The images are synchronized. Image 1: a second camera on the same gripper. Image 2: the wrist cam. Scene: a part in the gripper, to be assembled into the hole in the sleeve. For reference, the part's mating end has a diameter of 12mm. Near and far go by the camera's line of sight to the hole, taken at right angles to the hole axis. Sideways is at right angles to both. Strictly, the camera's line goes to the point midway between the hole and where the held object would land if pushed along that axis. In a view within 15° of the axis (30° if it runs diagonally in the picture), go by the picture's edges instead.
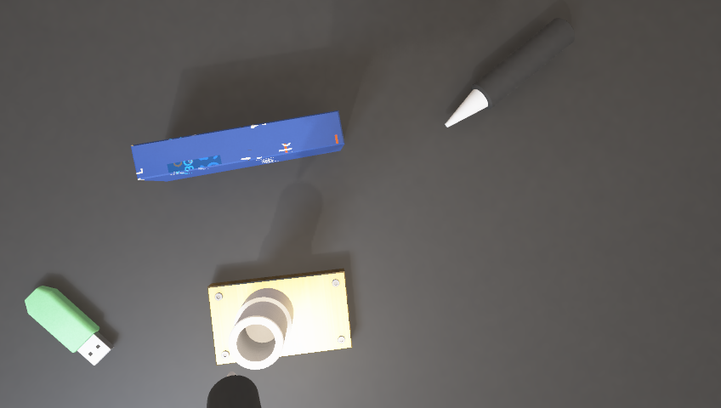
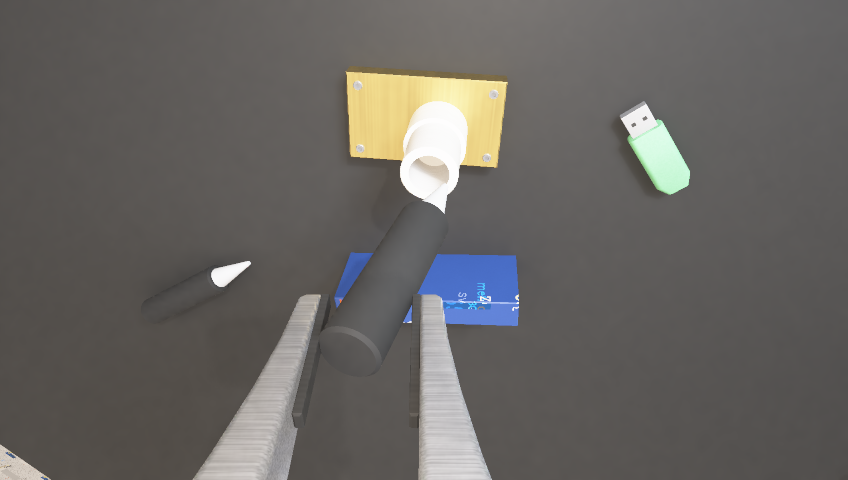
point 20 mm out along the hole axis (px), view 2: [423, 199]
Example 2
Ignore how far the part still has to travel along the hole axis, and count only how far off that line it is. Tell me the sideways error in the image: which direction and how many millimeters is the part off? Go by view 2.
Right, 7 mm
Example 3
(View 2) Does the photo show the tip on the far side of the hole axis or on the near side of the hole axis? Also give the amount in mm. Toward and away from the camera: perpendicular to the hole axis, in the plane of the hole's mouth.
near side, 6 mm
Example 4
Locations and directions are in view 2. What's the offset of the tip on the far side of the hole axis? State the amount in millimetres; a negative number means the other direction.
-6
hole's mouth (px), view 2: [428, 174]
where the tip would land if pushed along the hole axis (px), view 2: [448, 164]
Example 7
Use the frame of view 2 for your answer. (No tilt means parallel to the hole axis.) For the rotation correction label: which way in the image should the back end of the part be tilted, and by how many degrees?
Right, 12°
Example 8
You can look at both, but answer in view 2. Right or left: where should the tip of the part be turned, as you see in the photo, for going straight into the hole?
left
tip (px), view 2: [445, 186]
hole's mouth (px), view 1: [255, 343]
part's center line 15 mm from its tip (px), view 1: [232, 389]
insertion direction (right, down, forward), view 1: [-0.09, -0.04, 0.99]
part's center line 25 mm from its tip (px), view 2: [423, 223]
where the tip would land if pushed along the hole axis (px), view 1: [239, 357]
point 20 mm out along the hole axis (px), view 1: [248, 360]
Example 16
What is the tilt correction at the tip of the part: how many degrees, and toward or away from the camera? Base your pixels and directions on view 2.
3° away from the camera
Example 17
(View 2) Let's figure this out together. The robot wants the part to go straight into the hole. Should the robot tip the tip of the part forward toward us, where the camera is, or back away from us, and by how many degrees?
Back away from us, 3 degrees.
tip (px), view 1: [231, 374]
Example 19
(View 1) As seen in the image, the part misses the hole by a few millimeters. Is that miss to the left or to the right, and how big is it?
To the left, 4 mm
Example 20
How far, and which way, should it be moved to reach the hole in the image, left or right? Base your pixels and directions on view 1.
4 mm right
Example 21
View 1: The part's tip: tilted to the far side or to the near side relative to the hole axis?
far side
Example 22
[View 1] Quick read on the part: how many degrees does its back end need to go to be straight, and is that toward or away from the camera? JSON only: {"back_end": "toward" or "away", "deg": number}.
{"back_end": "away", "deg": 7}
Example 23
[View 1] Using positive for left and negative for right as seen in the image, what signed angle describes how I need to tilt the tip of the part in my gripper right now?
-10°
